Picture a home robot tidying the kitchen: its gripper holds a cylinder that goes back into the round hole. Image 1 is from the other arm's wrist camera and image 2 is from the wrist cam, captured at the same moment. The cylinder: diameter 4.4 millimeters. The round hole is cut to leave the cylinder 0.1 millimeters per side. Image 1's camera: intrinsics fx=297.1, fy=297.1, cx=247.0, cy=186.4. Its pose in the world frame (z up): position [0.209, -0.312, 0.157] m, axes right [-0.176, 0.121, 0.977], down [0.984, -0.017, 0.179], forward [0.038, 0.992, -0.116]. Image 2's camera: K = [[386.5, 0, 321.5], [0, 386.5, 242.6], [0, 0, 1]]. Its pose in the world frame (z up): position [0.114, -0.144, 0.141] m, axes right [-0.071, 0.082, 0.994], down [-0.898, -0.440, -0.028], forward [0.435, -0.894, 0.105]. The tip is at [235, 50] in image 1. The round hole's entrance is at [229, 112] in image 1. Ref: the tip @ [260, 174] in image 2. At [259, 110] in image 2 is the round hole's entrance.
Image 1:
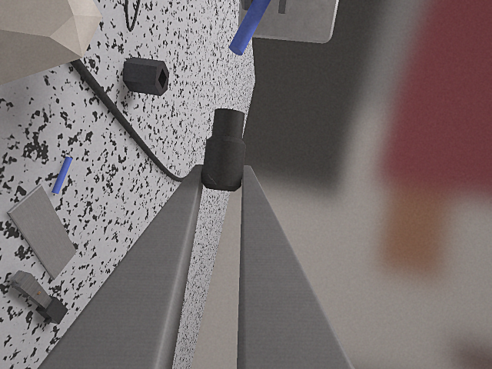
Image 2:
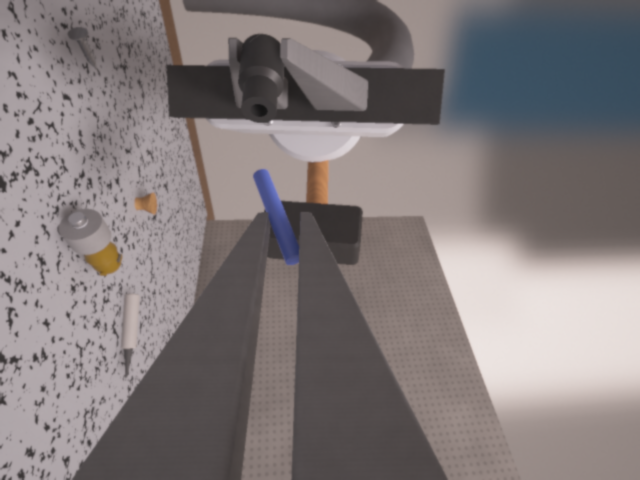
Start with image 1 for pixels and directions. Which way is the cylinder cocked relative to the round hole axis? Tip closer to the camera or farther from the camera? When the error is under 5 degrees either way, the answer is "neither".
neither

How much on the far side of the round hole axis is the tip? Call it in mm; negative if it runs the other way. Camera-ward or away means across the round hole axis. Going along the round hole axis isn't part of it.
-6.6

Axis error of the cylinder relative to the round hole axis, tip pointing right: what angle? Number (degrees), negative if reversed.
-20.5

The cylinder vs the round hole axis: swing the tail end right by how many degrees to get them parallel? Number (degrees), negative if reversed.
-20.5
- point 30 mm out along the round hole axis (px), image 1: [241, 13]
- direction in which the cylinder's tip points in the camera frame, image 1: [-0.46, 0.89, -0.01]
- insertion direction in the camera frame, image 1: [-0.12, 0.99, 0.03]
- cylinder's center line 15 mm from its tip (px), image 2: [278, 219]
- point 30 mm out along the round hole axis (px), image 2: [251, 207]
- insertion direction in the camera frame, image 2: [-0.02, -0.90, 0.44]
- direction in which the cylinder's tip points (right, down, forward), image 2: [-0.36, -0.81, 0.46]
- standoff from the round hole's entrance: 16.0 mm
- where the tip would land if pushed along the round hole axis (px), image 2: [263, 128]
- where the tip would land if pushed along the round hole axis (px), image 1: [228, 107]

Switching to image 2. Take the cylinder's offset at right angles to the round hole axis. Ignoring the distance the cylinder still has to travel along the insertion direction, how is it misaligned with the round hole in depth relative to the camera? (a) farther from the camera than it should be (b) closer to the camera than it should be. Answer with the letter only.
a

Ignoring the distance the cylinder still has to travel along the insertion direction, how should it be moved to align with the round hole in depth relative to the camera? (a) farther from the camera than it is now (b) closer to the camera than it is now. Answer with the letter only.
b
